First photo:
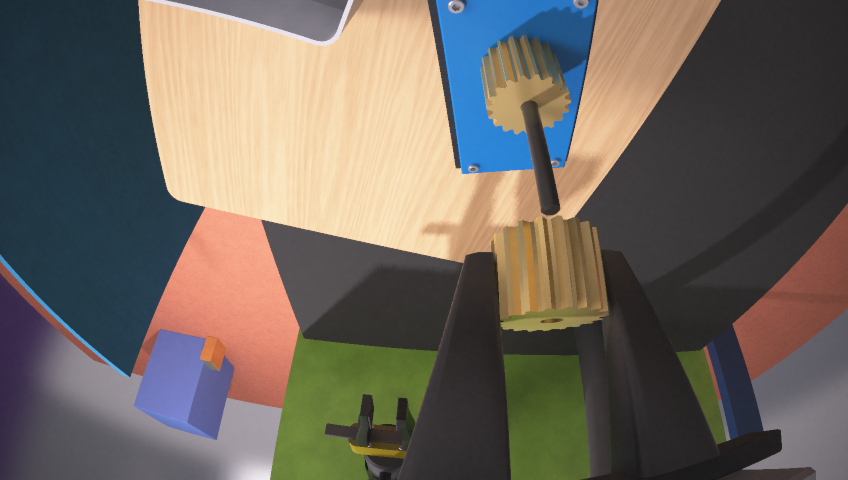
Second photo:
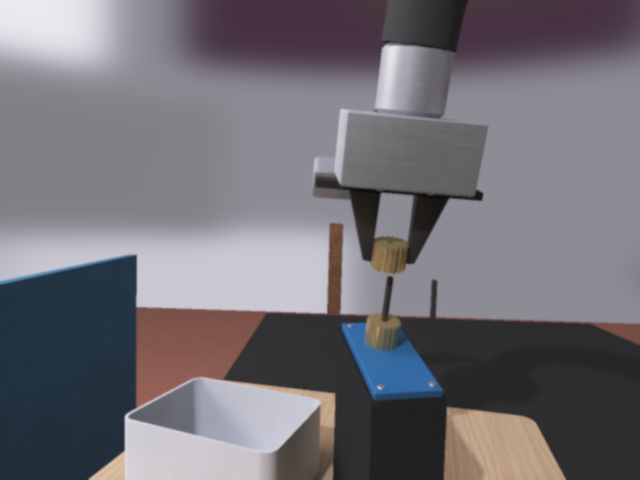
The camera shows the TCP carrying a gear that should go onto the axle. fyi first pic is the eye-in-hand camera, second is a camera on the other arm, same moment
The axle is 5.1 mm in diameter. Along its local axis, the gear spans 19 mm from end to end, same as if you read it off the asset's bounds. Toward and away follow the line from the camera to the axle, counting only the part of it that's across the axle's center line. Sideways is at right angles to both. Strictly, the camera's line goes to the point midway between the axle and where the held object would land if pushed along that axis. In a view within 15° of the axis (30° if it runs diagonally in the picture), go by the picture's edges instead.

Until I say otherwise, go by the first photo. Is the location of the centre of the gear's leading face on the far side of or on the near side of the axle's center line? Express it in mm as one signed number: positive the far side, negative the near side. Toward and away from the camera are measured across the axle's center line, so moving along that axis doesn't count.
-1
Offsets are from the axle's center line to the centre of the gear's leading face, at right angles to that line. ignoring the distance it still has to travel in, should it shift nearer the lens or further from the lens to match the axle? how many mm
further from the lens, 1 mm
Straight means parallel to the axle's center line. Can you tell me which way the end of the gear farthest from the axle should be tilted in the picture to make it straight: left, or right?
Right
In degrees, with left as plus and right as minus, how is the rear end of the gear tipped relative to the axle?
+2°
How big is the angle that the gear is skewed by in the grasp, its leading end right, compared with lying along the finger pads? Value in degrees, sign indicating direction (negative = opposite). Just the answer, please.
1
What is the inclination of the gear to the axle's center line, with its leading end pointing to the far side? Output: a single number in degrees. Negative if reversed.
-2
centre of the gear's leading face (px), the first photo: x=544, y=239
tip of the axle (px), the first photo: x=551, y=212
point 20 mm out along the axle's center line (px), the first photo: x=562, y=289
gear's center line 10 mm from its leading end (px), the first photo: x=548, y=280
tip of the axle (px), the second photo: x=390, y=276
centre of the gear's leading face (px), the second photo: x=387, y=266
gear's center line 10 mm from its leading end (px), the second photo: x=389, y=254
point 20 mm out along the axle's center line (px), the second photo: x=394, y=251
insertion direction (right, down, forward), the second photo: [-0.08, 0.94, 0.32]
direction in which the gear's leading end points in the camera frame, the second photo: [-0.07, 0.93, 0.36]
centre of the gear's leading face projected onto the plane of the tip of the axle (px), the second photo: x=386, y=276
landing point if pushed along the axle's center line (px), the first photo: x=540, y=211
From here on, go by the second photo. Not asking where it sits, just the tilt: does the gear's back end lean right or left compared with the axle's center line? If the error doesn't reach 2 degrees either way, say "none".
none
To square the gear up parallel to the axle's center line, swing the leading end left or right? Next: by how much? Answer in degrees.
0 degrees
